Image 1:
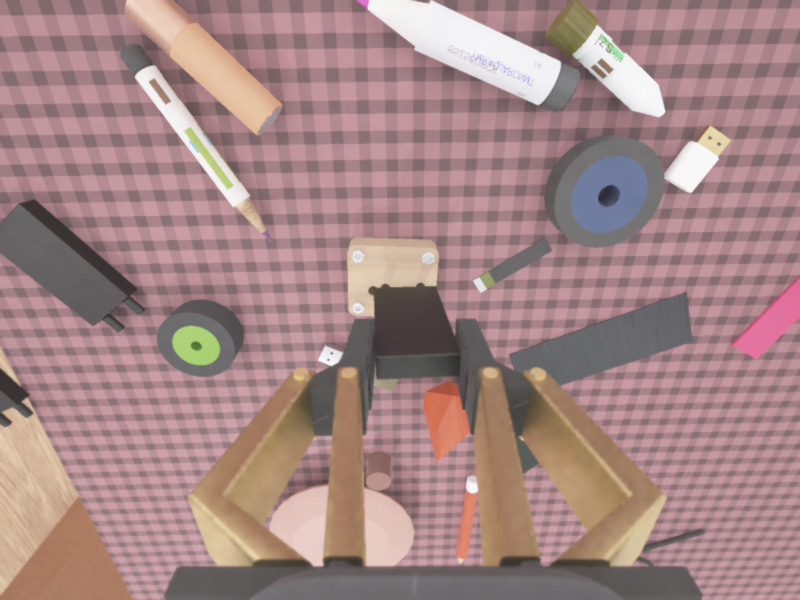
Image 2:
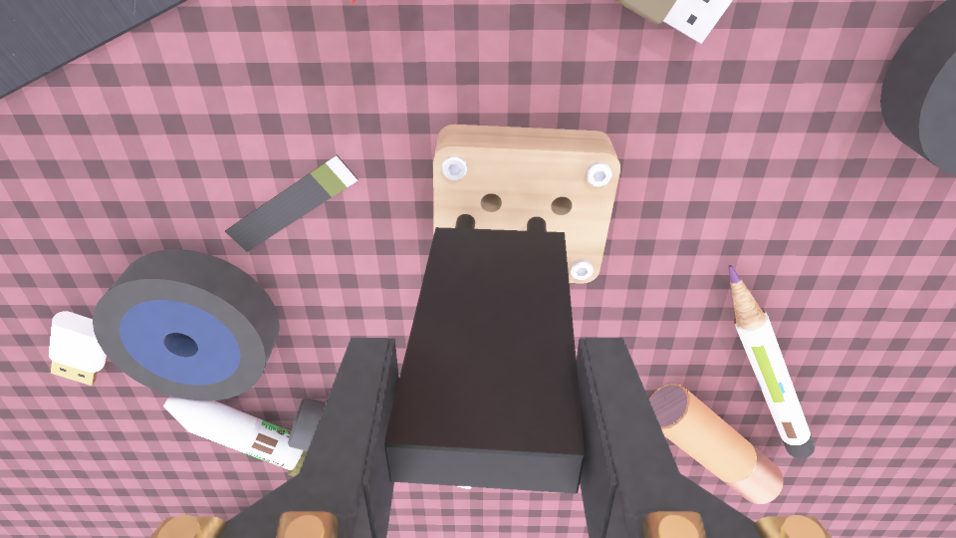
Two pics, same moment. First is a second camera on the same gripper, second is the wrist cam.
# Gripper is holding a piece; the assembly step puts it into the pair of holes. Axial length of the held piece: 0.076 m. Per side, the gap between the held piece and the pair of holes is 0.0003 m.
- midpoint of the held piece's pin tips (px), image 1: (402, 286)
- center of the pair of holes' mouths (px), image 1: (390, 291)
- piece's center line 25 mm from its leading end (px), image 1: (406, 307)
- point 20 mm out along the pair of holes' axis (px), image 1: (390, 307)
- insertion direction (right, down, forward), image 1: [-0.02, -0.45, 0.89]
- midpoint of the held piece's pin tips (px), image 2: (501, 222)
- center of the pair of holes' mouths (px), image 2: (526, 204)
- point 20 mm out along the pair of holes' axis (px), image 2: (530, 246)
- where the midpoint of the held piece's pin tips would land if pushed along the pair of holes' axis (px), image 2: (500, 216)
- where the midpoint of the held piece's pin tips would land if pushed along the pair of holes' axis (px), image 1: (402, 284)

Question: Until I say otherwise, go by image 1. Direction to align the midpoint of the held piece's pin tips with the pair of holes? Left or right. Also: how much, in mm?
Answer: left, 6.8 mm

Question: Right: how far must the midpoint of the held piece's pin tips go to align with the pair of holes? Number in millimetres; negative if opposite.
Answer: -6.8

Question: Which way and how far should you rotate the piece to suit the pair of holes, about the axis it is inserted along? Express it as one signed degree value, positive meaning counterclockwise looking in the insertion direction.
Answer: -2°

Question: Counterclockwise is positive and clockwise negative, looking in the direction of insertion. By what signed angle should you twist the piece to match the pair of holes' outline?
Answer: -2°

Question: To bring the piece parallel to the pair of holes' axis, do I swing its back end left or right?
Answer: left

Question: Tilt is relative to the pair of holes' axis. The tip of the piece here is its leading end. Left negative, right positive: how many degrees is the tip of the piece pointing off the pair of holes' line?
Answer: -3°

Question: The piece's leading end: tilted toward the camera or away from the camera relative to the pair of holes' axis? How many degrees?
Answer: away, 1°

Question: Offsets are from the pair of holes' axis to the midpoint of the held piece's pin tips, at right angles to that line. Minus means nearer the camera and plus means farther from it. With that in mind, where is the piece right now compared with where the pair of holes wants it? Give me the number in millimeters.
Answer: -3.7 mm

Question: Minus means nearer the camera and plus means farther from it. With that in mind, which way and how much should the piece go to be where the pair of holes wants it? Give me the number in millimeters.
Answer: +3.7 mm

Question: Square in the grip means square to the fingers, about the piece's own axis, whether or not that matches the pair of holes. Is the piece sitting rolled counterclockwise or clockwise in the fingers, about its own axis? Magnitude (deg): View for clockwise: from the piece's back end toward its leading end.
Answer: 0°
